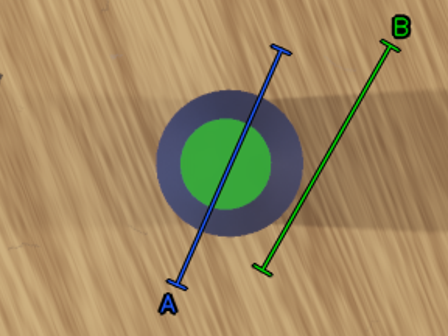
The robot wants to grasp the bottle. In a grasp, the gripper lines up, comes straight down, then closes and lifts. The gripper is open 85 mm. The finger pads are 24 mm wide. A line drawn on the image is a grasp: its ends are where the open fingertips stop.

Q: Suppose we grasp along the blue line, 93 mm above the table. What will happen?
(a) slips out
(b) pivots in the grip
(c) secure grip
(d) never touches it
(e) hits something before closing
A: c
